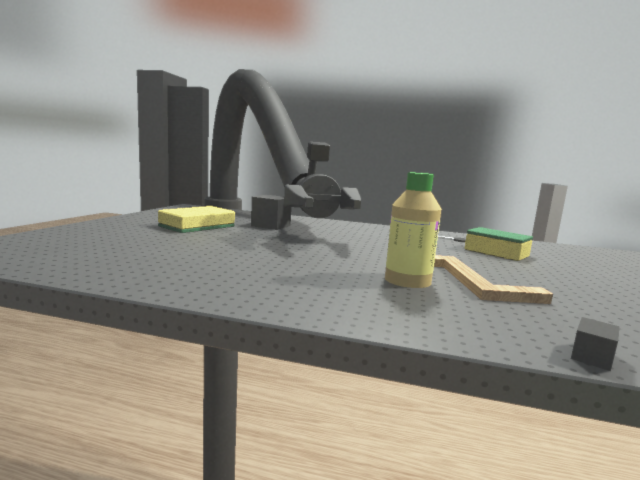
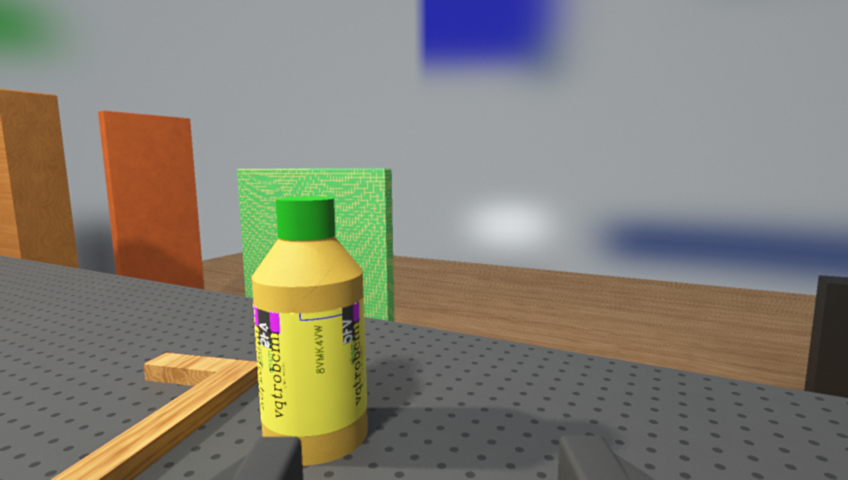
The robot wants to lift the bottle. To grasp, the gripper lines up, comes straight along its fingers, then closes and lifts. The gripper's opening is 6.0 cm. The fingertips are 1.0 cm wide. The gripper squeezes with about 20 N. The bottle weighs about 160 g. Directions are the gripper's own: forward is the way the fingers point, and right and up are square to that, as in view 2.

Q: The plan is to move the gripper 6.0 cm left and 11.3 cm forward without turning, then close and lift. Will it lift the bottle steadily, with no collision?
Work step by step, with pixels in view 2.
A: Open fingertips: (240, 313) and (366, 312)
Their height above the table: 7.2 cm
Way in: clear.
The fingers overlap it by 1.1 cm from their tips.
They meet a corner or a slope.
That's too steep for friction to hold.
Answer: No

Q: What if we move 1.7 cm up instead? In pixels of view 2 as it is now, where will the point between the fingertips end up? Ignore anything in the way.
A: (429, 392)

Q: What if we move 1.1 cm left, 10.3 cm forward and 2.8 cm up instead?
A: (403, 258)

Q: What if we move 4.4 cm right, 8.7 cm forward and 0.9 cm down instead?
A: (534, 351)

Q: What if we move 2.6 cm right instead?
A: (538, 460)

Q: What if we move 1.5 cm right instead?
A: (494, 460)
